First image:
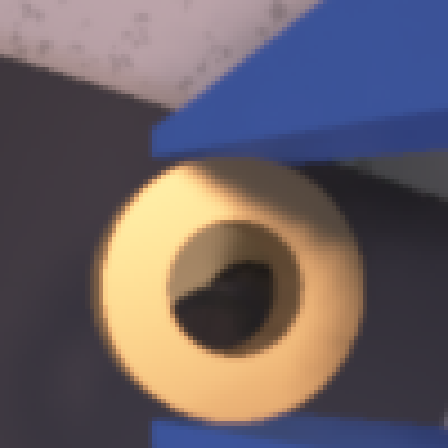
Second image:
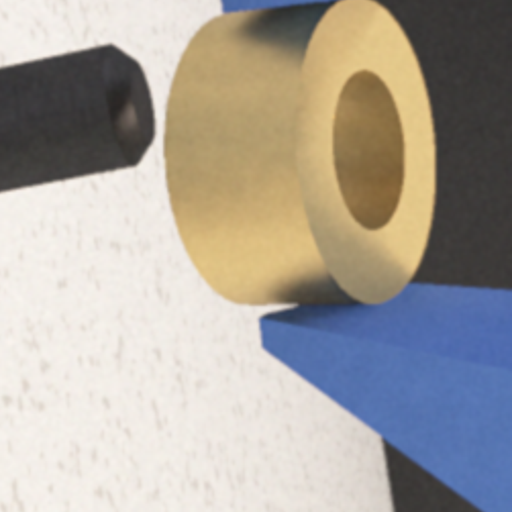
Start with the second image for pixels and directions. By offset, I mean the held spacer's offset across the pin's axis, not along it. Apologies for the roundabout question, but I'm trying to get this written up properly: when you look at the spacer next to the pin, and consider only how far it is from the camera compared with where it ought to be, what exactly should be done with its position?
Move it farther from the camera
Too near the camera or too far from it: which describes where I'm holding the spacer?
Too near the camera.
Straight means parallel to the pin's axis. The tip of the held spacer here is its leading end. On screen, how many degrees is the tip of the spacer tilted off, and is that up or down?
6°, up
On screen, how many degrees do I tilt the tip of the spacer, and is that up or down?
6°, down
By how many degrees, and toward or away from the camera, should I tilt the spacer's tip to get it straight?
20 degrees, toward the camera.
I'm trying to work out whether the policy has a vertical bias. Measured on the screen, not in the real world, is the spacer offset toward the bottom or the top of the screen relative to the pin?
Bottom
